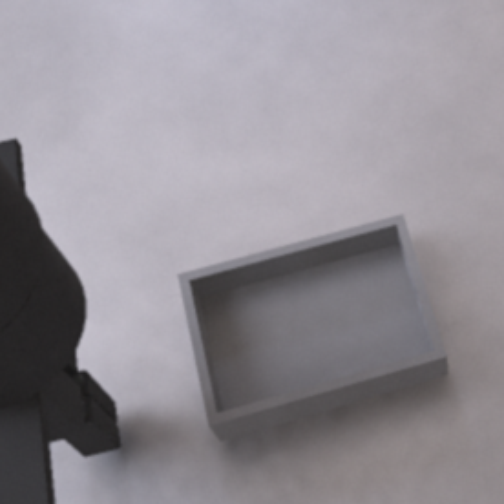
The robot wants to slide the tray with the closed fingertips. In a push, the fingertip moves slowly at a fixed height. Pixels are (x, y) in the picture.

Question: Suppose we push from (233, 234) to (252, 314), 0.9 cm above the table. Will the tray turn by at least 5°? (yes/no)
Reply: yes
